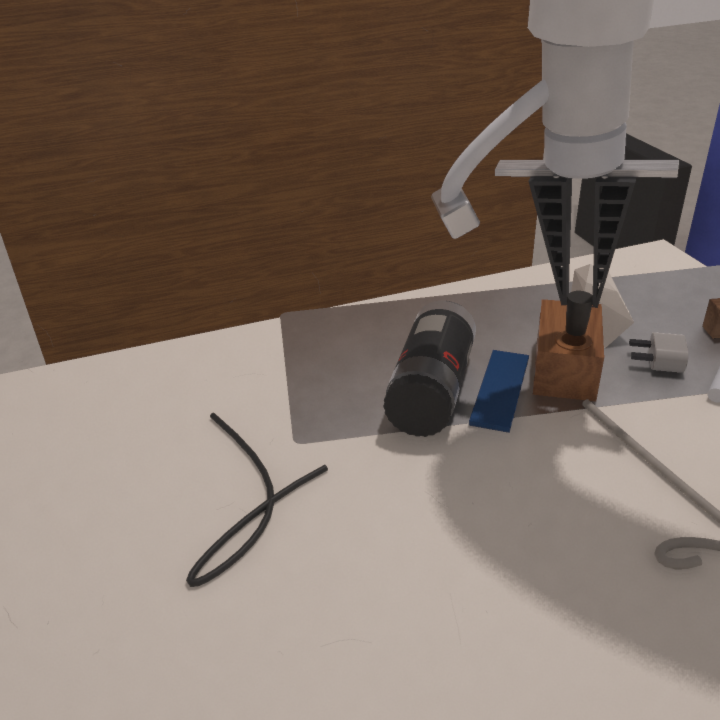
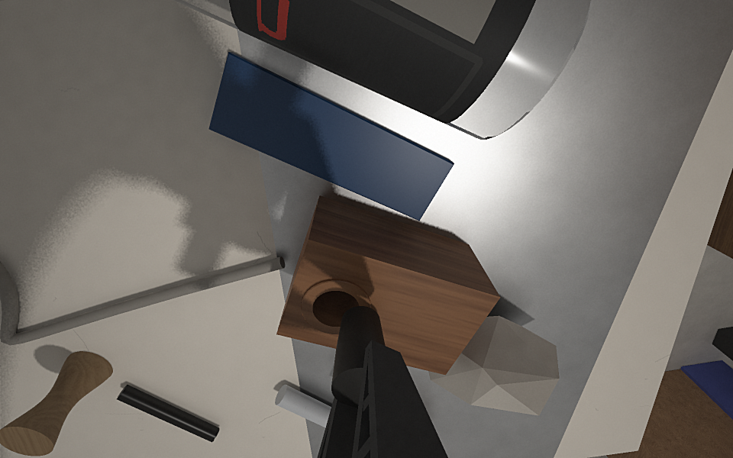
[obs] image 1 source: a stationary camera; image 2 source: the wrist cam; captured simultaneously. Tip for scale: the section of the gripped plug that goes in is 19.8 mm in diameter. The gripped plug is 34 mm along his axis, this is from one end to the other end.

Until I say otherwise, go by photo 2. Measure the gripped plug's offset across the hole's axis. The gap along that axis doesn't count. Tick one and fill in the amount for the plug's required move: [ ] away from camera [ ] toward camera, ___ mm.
Toward camera, 5.1 mm
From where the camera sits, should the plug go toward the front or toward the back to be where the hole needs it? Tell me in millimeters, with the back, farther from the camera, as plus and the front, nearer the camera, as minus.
-5.1 mm
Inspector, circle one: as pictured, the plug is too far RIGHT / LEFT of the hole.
Right
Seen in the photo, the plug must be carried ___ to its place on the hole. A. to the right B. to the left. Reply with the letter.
B
